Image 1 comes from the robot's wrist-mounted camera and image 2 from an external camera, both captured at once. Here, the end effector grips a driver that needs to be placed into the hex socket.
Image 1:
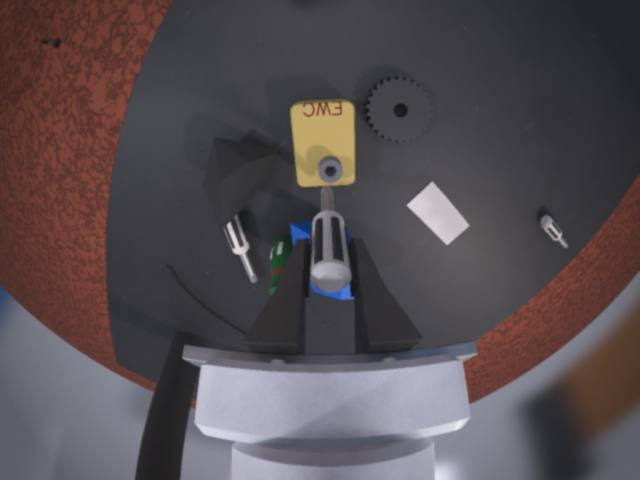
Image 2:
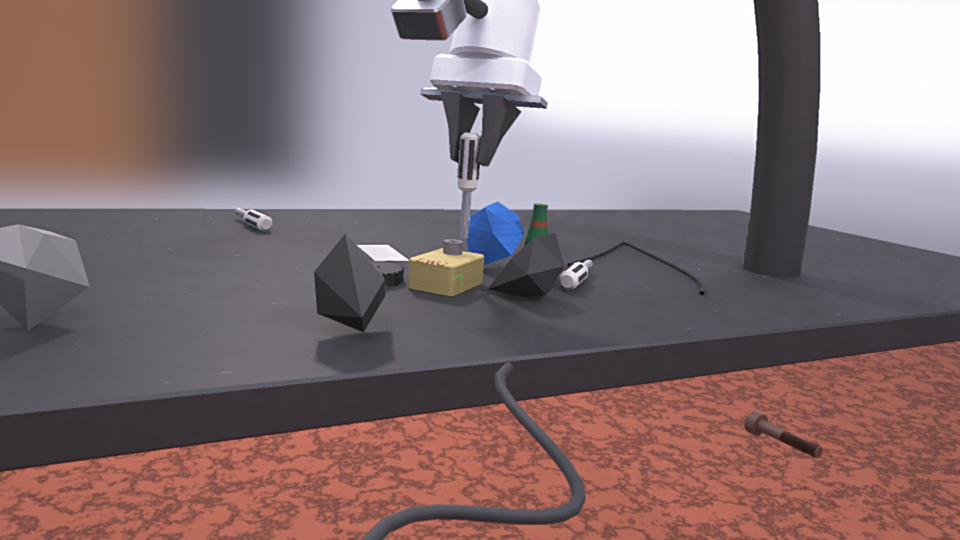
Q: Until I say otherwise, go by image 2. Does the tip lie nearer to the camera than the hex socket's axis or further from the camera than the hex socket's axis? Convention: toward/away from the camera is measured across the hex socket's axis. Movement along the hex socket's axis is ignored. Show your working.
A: Image 2: tip at [463, 237], hex socket at [453, 241]
Image 1: tip at [326, 190], hex socket at [330, 171]
Let g be the gap along the axis, d the offset away from image 2's camera, and s the offset to the right in image 2
s ≈ 8.5 mm
In image 2 it looks 3.4 mm out along the axis: 0.98 g + 0.18 d = 3.4
In image 1 it looks 12.4 mm out along the axis: 0.35 g + 0.87 d + 0.36 s = 12.4
Solving: g = 1.6 mm, d = 10.1 mm
Answer: Further
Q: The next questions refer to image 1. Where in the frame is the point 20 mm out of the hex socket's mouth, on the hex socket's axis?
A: [331, 183]
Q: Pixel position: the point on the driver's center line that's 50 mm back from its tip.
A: [328, 231]
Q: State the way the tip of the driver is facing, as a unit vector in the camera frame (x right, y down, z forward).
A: [0.00, -0.58, 0.81]
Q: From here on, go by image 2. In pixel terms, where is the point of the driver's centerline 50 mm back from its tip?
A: [467, 178]
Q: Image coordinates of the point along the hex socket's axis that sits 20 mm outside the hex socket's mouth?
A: [455, 217]
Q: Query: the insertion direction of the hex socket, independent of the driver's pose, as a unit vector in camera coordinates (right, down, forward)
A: [-0.07, 0.97, 0.23]
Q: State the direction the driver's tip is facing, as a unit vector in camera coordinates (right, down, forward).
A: [-0.07, 0.97, 0.23]
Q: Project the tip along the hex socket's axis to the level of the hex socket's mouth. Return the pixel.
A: [463, 239]
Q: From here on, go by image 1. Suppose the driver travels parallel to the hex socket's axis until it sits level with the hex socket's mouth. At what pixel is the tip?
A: [326, 189]
